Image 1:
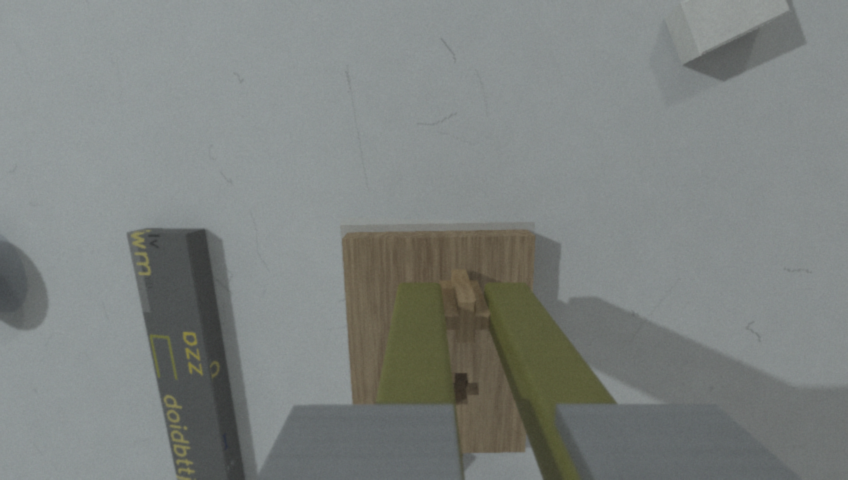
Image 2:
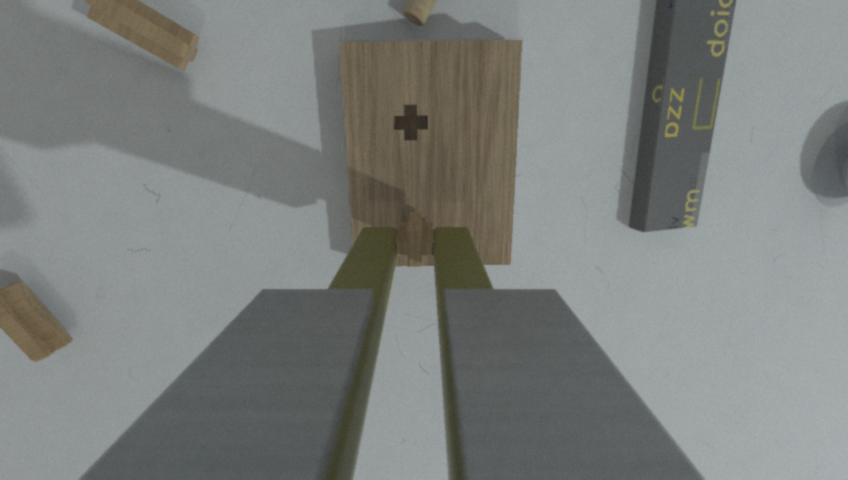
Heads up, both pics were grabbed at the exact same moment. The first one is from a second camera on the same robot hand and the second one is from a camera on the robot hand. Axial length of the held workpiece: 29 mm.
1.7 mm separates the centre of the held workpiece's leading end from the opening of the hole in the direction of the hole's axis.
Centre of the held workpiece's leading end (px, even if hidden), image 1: (458, 286)
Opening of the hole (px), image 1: (461, 389)
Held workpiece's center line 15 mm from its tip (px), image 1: (462, 303)
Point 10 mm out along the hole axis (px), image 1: (463, 405)
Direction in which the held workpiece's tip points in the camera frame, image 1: [0.00, -0.22, 0.97]
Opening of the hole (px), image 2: (410, 122)
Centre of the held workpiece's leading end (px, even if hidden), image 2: (416, 227)
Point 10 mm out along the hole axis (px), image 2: (409, 122)
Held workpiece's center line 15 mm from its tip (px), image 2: (415, 237)
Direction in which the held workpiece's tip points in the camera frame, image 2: [0.00, -0.29, 0.96]
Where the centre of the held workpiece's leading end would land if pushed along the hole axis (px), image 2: (416, 226)
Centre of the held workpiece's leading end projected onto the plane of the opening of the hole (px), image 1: (457, 285)

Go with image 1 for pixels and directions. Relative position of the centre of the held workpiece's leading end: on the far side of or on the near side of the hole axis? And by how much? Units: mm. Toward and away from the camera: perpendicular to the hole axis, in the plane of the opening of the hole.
41.0 mm to the near side

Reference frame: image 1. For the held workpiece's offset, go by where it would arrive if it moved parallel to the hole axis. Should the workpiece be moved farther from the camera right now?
Yes

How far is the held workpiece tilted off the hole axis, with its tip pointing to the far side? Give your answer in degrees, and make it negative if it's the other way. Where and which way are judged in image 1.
0

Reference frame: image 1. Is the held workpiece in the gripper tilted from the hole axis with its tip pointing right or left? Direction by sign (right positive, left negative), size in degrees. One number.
0
